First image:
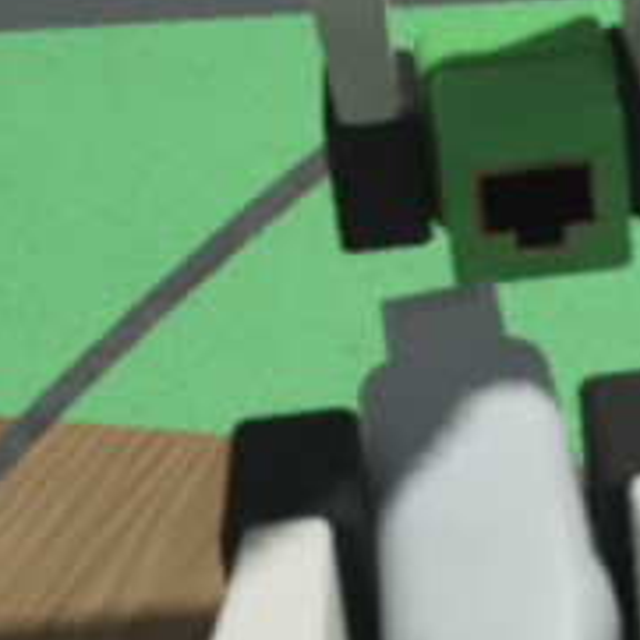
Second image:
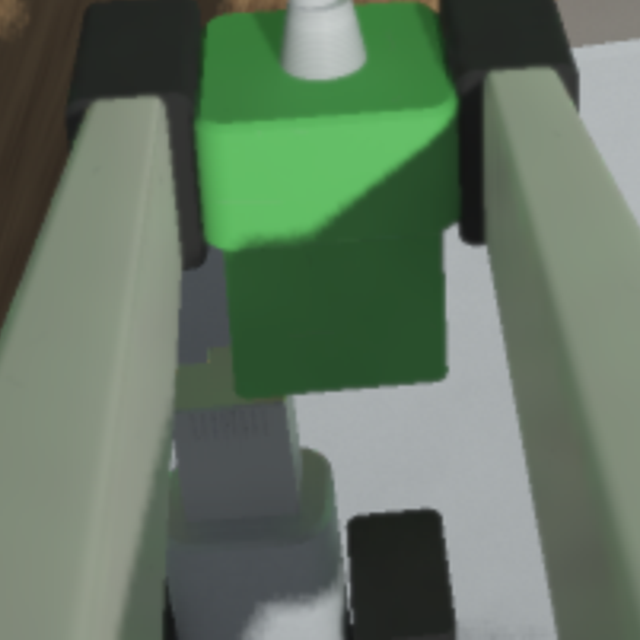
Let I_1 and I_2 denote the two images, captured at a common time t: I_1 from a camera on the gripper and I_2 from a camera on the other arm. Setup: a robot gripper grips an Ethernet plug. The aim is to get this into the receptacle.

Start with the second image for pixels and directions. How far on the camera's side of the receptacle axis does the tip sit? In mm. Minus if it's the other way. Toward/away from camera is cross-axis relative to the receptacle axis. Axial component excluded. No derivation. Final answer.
-7.0
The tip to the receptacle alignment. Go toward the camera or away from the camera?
toward
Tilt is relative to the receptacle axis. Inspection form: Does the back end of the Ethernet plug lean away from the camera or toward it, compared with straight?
The back end leans 5° away from the camera.
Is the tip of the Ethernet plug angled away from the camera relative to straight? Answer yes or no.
no
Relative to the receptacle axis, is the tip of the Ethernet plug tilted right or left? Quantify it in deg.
3° left
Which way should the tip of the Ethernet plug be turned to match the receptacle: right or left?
Right
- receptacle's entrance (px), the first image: [537, 199]
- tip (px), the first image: [441, 315]
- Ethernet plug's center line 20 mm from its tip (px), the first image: [463, 432]
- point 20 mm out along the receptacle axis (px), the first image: [557, 285]
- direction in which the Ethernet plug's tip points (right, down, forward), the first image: [-0.16, -0.44, 0.88]
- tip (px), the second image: [229, 382]
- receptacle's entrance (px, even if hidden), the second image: [338, 325]
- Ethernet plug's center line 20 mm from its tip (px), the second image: [251, 529]
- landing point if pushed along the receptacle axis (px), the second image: [221, 292]
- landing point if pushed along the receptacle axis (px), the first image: [436, 268]
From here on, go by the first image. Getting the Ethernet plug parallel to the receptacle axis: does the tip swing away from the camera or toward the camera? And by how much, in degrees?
5° away
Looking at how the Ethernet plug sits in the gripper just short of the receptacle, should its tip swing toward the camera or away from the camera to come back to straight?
Its tip should swing 5° away from the camera.
